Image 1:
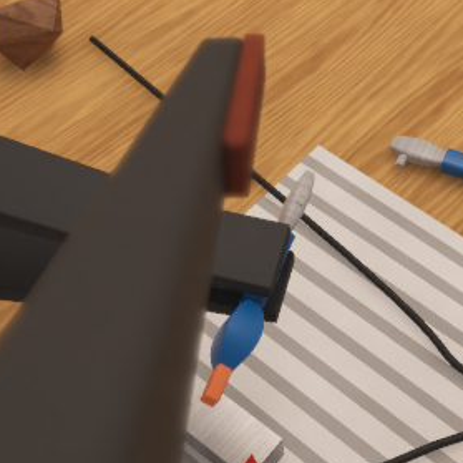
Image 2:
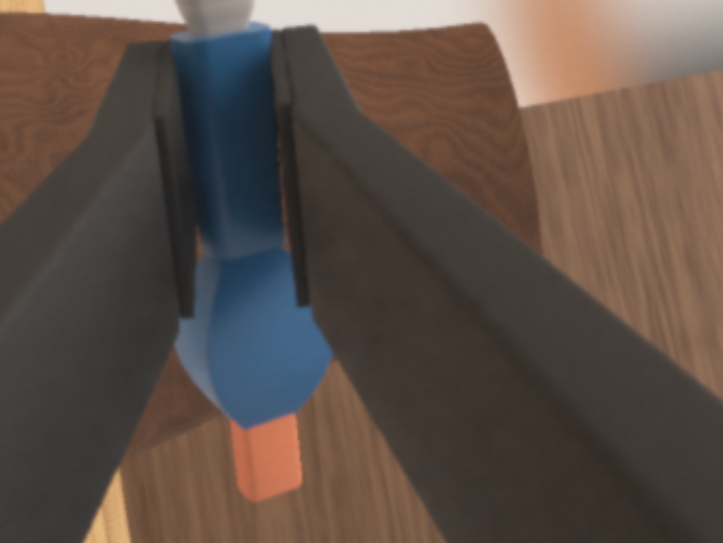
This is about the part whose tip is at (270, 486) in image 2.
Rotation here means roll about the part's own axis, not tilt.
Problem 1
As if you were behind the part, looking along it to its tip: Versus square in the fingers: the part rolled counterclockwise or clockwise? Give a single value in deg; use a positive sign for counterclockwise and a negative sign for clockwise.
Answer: 25
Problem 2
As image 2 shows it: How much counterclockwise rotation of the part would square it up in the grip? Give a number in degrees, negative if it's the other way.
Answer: -25
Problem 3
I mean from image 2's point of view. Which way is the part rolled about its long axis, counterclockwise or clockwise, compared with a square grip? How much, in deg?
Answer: Counterclockwise, 25°
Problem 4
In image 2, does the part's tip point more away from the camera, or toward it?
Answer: Away
